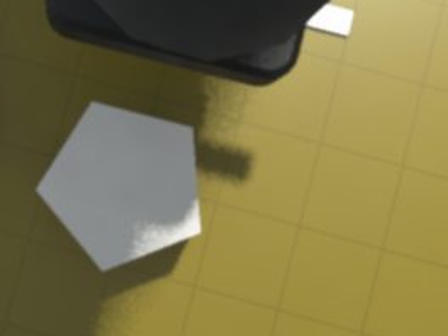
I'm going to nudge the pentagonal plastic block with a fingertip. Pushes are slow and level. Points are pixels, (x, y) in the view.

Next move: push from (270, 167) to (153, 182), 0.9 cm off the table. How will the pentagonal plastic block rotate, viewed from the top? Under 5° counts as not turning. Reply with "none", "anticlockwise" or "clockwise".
none
